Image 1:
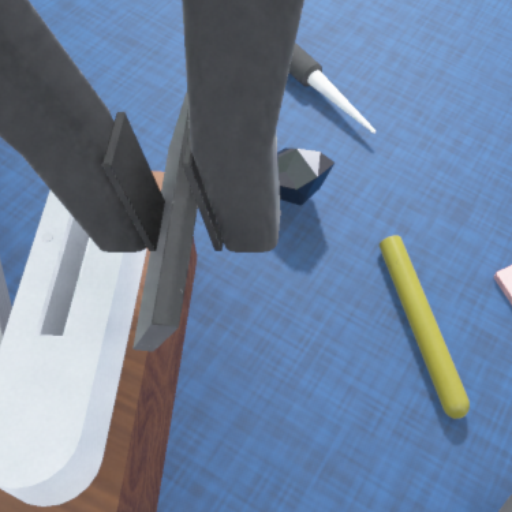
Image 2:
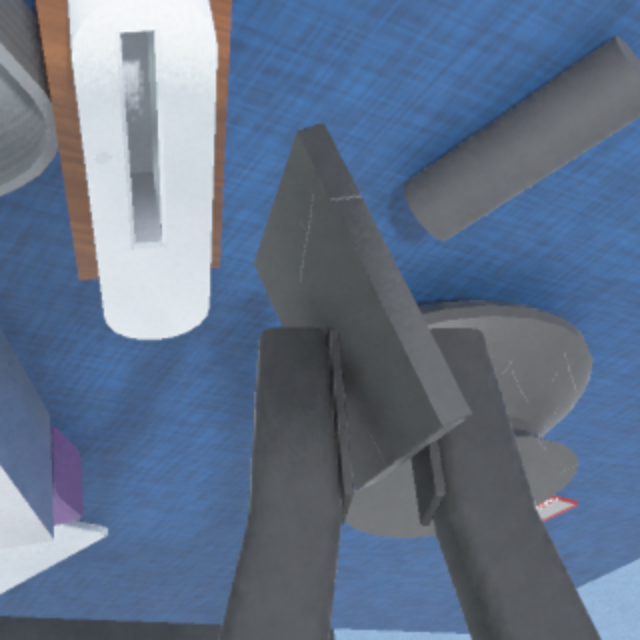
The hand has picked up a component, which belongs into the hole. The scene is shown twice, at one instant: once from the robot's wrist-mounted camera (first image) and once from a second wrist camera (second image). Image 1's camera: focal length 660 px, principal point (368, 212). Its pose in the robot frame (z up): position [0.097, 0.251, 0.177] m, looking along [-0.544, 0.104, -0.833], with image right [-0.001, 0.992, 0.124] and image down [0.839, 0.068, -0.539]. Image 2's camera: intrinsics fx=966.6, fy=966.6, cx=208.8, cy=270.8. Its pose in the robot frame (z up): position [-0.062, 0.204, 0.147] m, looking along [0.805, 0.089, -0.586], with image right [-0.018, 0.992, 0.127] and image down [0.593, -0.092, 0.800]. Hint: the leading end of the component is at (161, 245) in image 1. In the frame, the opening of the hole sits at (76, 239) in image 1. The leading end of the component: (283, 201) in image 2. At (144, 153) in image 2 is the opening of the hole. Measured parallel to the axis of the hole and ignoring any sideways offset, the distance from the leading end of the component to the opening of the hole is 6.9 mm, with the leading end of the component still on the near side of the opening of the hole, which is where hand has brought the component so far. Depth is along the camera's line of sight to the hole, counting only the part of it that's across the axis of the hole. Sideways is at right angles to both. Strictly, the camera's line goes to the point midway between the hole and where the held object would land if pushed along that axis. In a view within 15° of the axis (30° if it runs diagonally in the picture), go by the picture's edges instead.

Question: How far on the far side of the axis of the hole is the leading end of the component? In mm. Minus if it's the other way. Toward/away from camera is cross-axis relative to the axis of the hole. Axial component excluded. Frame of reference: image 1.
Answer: -11.8
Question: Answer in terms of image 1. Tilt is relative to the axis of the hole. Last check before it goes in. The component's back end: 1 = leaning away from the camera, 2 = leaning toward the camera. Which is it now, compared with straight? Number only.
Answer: 2
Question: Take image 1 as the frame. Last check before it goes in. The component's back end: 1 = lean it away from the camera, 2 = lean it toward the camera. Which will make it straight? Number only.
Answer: 1
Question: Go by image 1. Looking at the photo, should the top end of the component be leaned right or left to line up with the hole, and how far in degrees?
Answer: Left, 7°
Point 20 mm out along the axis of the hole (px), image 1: (48, 180)
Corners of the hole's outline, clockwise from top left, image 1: (89, 158), (108, 160), (61, 334), (38, 333)
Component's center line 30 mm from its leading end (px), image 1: (182, 198)
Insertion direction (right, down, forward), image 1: [-0.12, 0.54, 0.83]
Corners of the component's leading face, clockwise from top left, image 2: (296, 130), (323, 121), (274, 254), (253, 262)
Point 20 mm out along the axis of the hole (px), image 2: (158, 275)
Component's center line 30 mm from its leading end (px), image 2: (382, 409)
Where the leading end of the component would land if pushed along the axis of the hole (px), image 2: (274, 163)
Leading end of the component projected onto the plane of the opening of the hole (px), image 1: (166, 262)
